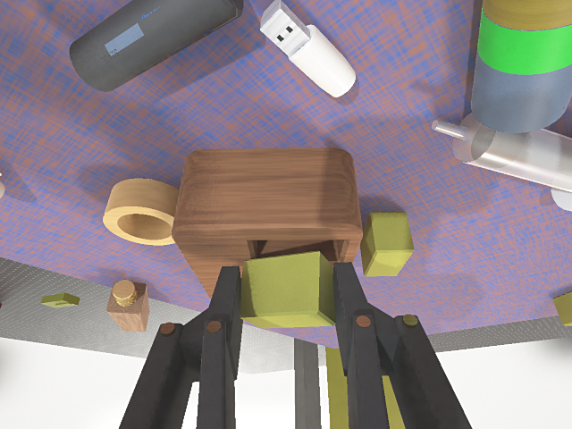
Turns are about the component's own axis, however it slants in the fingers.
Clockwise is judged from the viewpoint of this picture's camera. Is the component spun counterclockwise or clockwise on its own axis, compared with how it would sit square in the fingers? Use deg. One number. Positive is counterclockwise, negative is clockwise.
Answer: 24
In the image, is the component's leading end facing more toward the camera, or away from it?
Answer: away
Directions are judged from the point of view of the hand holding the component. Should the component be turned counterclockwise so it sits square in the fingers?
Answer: no
